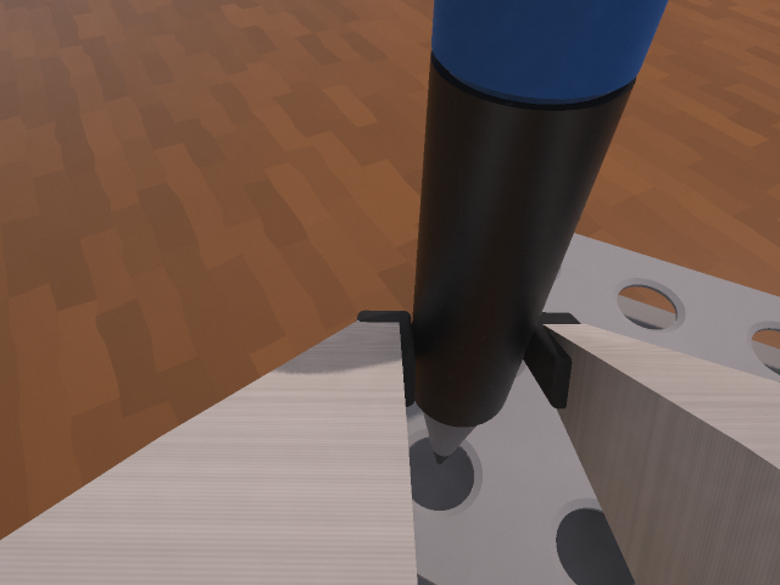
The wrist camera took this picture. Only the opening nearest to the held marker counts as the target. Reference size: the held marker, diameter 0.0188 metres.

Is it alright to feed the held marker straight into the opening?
Yes. It's lined up and straight, so slide it straight in.
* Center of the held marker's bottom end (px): [439, 460]
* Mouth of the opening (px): [437, 470]
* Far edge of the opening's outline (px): [445, 435]
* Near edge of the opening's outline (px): [429, 507]
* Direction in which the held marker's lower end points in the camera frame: [-0.01, 0.64, 0.77]

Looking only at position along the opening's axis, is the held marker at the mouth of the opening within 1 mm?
No
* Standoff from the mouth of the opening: 6.4 mm
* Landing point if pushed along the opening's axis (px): [437, 469]
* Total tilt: 0 degrees
